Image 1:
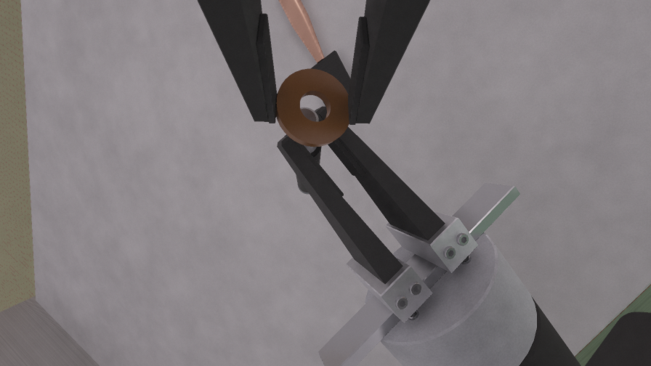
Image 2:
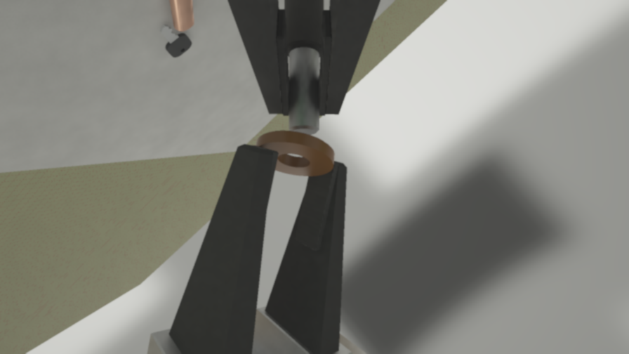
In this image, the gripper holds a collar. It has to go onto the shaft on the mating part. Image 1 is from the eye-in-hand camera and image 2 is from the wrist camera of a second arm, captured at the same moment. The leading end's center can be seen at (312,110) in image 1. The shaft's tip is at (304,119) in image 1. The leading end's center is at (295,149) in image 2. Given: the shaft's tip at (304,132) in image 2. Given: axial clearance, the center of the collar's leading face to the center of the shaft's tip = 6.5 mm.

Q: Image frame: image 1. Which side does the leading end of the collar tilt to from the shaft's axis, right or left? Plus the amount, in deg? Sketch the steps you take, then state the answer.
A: Leading end at (312,110)
10 mm back along its center line: (320,100)
If it were straight, that would be at (312,97)
The difference has a component of 8.1 px right
At about 3.02 px/mm, that's 8.1 / 3.02 = 2.7 mm
Its tail end leans asin(2.7 / 10) = 16° that way, so its leading end points left
Final answer: Left, 16°
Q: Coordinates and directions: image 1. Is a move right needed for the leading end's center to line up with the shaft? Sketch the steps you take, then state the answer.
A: Leading end at (312,110), shaft at (304,119)
Gap along the axis ≈ 6.5 mm
Pushed straight on, it lands at (312,116)
Its miss has a component of 7.6 px right
Scale that way ≈ 2.66 px/mm
Offset = 7.6 / 2.66 = 2.9 mm
Final answer: No
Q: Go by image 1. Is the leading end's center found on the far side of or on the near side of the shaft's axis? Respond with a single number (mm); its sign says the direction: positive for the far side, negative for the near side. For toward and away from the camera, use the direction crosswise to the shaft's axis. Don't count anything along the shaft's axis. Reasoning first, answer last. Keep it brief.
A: Image 1: leading end at (312,110), shaft at (304,119)
Image 2: leading end at (295,149), shaft at (304,132)
Let g be the gap along the axis, d the offset away from image 1's camera, and s the offset to the right in image 1
s ≈ 2.9 mm
In image 1 it looks 3.3 mm out along the axis: 0.37 g + 0.93 d - 0.03 s = 3.3
In image 2 it looks 6.0 mm out along the axis: 0.97 g + 0.19 d - 0.17 s = 6.0
Solving: g = 6.5 mm, d = 1.1 mm
Final answer: 1.1
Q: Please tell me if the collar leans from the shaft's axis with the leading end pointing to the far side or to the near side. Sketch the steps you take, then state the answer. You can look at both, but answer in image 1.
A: Leading end at (312,110)
10 mm back along its center line: (320,100)
If it were straight, that would be at (312,97)
The difference has a component of 2.1 px to the near side
At about 2.82 px/mm, that's 2.1 / 2.82 = 0.7 mm
Its tail end leans asin(0.7 / 10) = 4° that way, so its leading end points to the far side
Final answer: Far side
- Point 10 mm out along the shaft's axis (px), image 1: (304,108)
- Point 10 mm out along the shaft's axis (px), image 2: (304,160)
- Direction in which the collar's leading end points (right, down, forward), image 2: [0.14, -0.92, 0.36]
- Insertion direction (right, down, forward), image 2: [0.00, -0.99, 0.13]
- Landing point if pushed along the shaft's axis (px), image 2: (295,131)
